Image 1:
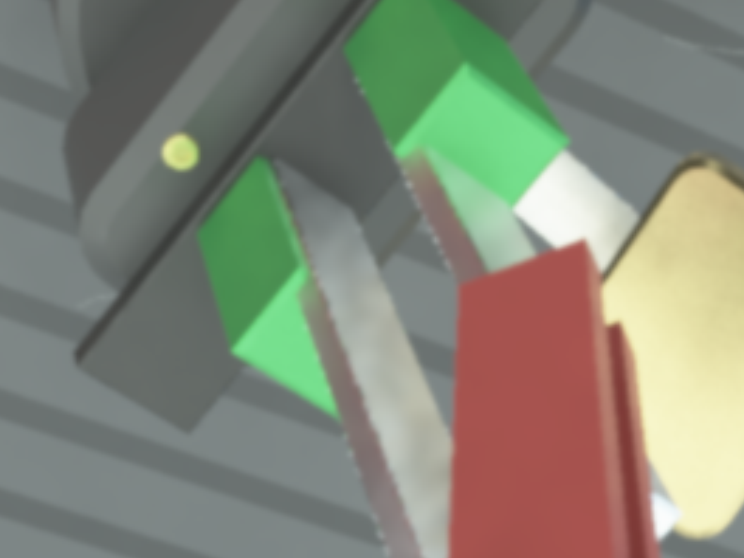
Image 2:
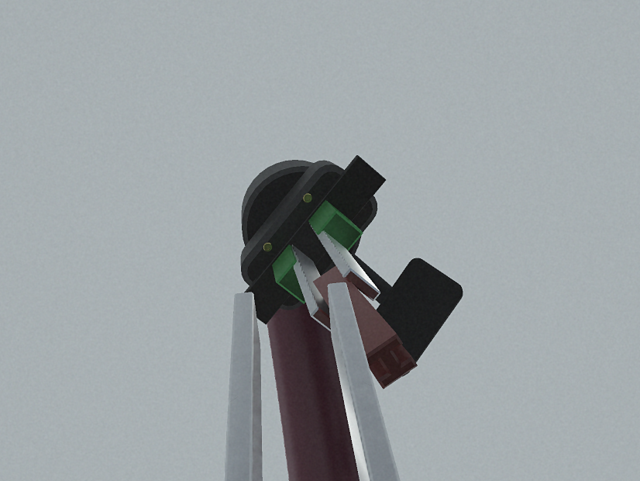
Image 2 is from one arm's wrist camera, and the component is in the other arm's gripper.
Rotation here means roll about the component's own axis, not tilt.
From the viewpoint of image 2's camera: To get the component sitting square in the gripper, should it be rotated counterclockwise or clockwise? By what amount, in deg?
17 degrees counterclockwise

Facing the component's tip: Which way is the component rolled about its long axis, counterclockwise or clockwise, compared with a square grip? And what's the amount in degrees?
17 degrees clockwise

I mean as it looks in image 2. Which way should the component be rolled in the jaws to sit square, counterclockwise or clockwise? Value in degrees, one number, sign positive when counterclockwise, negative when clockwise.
+17
